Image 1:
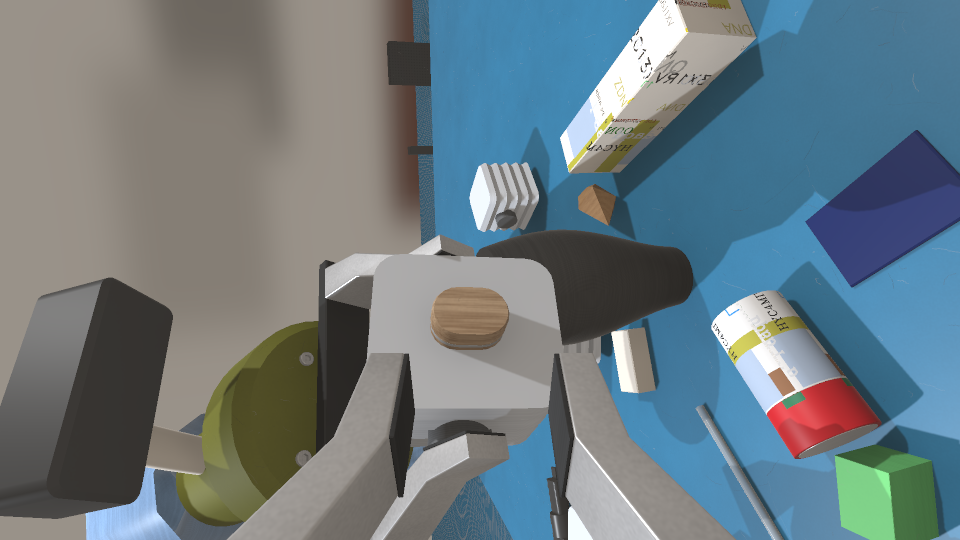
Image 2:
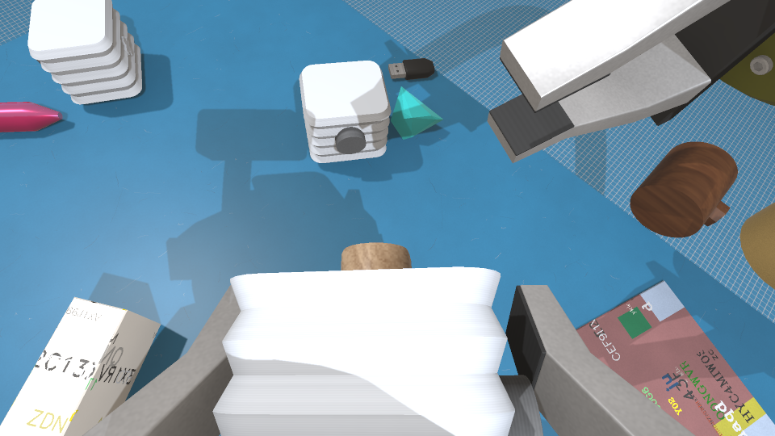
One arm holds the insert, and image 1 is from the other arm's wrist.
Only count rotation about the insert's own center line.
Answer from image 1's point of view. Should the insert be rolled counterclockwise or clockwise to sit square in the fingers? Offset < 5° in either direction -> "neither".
Counterclockwise
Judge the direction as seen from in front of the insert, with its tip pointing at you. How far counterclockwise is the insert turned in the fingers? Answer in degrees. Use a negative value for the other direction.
-6
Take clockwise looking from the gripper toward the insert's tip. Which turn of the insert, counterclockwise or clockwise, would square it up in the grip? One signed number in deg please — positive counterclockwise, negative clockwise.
-6
